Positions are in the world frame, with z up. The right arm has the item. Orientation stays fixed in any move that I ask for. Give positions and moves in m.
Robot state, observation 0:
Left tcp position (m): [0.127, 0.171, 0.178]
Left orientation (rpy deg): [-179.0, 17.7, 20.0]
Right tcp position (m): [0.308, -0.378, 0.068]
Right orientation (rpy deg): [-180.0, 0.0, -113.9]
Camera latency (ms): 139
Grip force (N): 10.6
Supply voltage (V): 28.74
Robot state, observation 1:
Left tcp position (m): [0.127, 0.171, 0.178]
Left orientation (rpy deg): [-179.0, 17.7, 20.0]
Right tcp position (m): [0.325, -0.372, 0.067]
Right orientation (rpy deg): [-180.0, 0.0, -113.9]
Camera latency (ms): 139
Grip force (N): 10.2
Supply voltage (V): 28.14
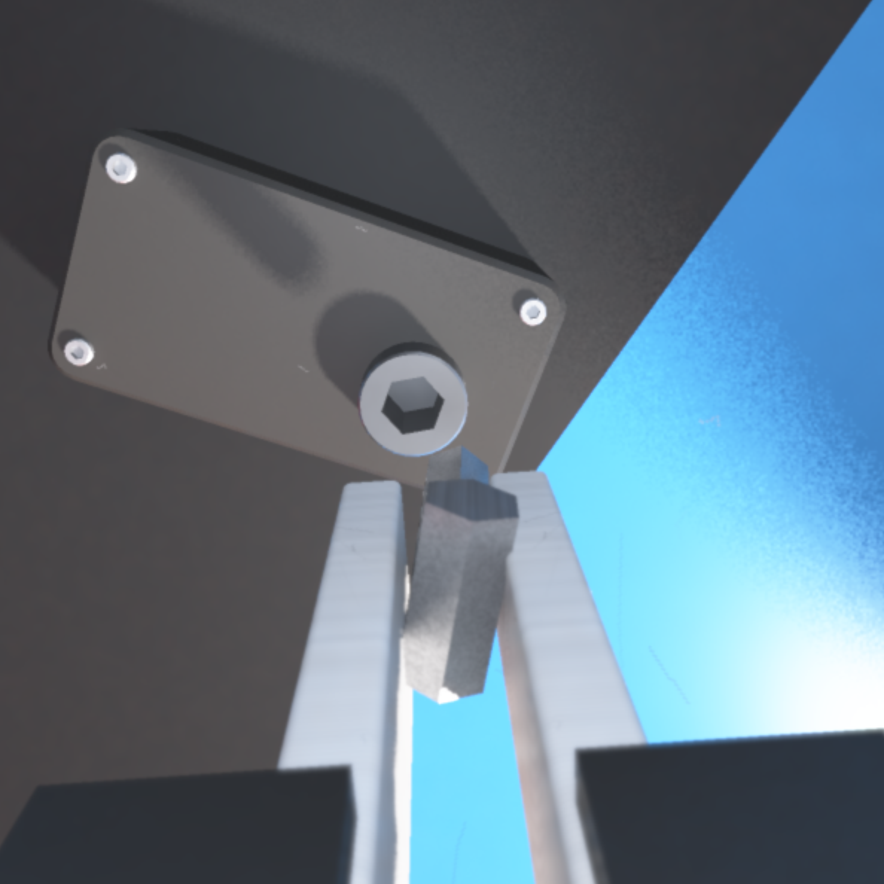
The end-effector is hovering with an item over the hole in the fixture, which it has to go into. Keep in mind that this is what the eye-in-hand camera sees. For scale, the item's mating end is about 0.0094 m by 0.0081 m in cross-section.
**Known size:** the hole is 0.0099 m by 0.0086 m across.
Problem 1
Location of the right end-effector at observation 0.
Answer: [0.308, -0.378, 0.068]
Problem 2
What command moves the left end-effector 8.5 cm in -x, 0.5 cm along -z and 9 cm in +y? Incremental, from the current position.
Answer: [-0.085, 0.090, -0.005]
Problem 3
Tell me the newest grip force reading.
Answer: 10.2 N
